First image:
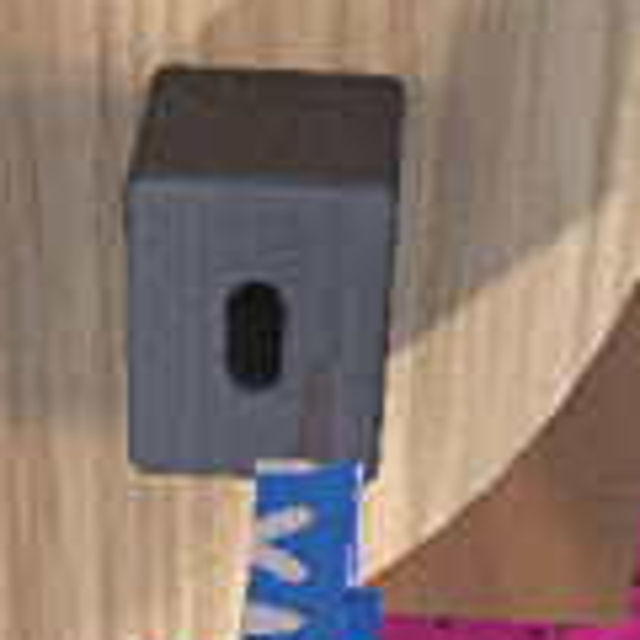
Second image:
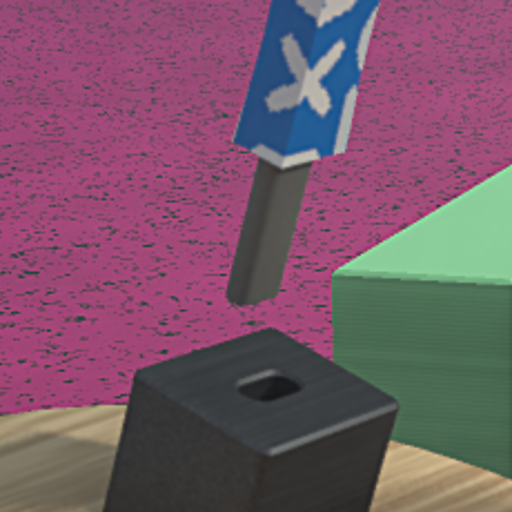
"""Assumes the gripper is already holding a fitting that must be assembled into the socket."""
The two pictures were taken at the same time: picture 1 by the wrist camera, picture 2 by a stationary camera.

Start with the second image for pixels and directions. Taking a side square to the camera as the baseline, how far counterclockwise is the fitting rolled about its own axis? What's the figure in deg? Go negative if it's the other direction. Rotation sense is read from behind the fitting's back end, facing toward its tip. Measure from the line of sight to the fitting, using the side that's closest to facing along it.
-34

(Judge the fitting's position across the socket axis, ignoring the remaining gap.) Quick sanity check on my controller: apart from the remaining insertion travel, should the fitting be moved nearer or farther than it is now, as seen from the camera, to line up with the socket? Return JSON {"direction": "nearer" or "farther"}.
{"direction": "nearer"}

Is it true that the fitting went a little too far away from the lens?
Yes

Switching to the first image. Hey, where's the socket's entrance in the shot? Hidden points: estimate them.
(256, 338)

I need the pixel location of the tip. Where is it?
(321, 402)

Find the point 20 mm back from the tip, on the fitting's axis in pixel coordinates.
(301, 587)

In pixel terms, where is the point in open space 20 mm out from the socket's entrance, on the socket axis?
(229, 511)

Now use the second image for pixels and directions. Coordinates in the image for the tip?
(251, 295)

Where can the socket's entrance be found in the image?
(269, 385)

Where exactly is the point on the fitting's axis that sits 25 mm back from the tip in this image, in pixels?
(316, 36)

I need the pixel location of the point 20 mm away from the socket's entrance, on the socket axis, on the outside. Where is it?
(322, 184)

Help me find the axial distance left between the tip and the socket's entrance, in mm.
7 mm

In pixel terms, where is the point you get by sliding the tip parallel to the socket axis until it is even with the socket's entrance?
(234, 362)

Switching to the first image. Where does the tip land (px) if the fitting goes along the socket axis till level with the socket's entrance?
(328, 346)
